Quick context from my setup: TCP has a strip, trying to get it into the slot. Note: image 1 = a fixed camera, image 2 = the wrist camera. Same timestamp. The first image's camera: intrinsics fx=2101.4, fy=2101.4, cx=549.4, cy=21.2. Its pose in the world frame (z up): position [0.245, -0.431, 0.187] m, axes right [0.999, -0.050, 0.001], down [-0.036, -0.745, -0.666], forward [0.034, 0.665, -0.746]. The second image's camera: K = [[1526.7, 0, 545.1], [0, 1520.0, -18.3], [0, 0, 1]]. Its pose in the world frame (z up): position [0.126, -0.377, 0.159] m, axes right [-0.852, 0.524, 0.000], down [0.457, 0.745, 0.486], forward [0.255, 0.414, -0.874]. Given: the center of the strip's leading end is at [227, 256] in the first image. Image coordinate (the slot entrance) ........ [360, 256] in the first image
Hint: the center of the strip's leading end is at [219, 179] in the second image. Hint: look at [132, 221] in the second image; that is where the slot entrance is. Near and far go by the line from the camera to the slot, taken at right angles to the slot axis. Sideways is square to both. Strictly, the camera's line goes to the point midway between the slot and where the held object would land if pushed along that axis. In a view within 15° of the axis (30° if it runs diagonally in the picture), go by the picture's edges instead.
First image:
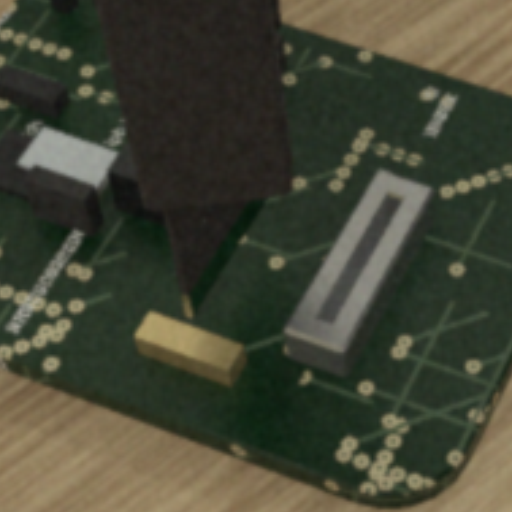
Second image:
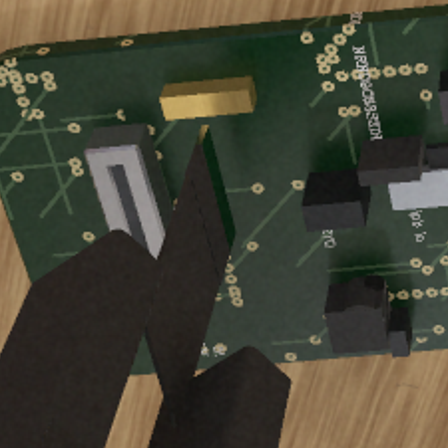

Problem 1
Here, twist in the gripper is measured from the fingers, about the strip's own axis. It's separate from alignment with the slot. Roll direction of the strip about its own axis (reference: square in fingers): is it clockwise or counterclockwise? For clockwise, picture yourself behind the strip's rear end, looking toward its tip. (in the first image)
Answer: Clockwise
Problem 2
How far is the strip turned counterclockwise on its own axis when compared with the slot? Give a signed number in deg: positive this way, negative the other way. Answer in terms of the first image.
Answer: 0
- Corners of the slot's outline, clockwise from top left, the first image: [389, 193], [402, 198], [331, 322], [317, 317]
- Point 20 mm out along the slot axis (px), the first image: [347, 135]
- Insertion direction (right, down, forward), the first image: [0.00, 0.67, 0.75]
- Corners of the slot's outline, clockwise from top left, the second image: [109, 167], [121, 166], [154, 273], [142, 274]
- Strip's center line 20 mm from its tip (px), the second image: [185, 288]
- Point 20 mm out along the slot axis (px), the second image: [90, 332]
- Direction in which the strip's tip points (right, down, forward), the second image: [0.00, -0.49, 0.87]
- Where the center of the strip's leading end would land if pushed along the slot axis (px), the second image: [220, 175]
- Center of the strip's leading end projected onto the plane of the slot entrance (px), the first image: [228, 260]
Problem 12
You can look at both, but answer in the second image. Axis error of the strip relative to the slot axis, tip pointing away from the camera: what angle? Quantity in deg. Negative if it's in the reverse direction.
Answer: 0
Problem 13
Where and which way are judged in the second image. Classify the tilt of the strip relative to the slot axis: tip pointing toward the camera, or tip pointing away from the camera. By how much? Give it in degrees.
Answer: 0°
